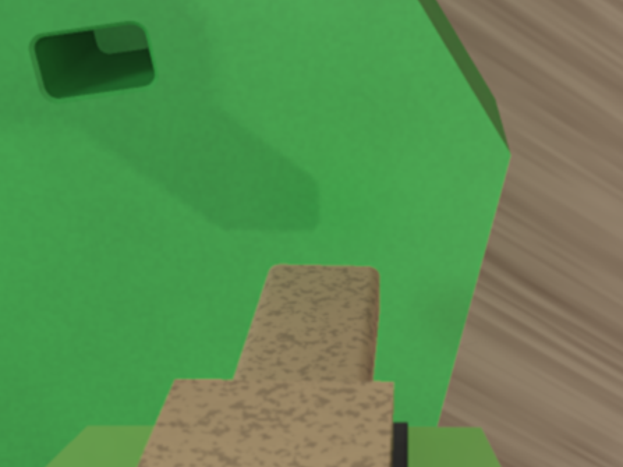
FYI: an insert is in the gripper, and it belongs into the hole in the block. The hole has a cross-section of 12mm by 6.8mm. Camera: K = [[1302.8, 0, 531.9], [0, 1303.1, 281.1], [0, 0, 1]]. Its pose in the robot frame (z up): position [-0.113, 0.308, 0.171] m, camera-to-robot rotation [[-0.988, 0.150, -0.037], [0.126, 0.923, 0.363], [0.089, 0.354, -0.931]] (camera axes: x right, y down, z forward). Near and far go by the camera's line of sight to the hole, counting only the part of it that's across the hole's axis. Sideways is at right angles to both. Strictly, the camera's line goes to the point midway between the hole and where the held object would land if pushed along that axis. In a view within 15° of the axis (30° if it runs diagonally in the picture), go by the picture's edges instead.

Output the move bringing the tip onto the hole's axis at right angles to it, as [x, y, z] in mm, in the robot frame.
[21.1, -25.0, 0.0]
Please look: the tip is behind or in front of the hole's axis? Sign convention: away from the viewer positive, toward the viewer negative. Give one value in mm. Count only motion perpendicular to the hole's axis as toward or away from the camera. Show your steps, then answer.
Tip at (324, 292), hole at (94, 62)
Gap along the axis ≈ 13.6 mm
Pushed straight in, it lands at (331, 250)
Its miss has a component of 60.2 px away from the viewer
Scale that way ≈ 8.58 px/mm
Offset = 60.2 / 8.58 = 7.0 mm
Answer: +7.0
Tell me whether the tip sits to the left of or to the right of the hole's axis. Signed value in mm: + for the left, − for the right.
-31.9
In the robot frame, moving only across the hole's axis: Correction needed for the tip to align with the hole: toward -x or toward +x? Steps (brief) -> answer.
Move to the right ≈ -31.9 mm, along [-0.79, 0.61, 0.00]
Move away from the viewer ≈ -7.0 mm, along [0.61, 0.79, 0.00]
x: -31.9 × -0.79 + -7.0 × 0.61 = 20.9 mm
Answer: +x
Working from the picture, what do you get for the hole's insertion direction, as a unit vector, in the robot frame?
[0.00, 0.00, -1.00]
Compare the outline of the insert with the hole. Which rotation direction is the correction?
Counterclockwise
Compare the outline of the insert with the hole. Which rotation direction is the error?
Clockwise
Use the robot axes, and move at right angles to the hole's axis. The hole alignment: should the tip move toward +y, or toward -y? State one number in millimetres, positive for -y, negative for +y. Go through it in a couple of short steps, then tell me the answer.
Move to the right ≈ -31.9 mm, along [-0.79, 0.61, 0.00]
Move away from the viewer ≈ -7.0 mm, along [0.61, 0.79, 0.00]
y: -31.9 × 0.61 + -7.0 × 0.79 = -25.0 mm
Answer: +25.0
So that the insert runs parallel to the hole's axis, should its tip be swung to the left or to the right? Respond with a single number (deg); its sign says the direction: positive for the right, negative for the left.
-1
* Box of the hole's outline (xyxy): [34, 25, 153, 99]
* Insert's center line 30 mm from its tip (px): (298, 421)
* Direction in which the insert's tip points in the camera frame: [-0.08, -0.35, 0.93]
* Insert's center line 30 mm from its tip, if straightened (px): (303, 422)
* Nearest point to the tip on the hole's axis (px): (62, 90)
